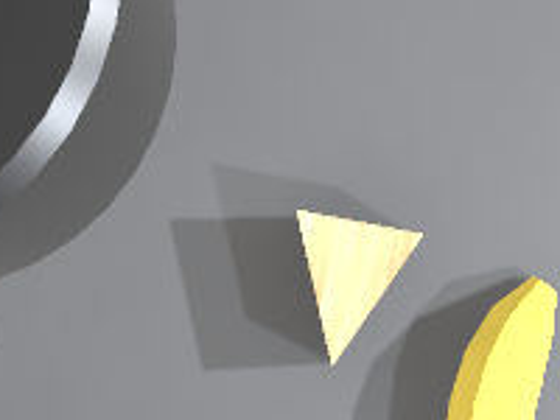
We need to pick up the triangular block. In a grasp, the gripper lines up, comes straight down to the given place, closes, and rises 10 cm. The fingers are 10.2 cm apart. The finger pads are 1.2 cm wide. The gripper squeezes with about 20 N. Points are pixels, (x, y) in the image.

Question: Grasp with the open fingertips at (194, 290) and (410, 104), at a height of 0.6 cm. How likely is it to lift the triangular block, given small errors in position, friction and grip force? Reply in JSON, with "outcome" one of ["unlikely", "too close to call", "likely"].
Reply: {"outcome": "too close to call"}
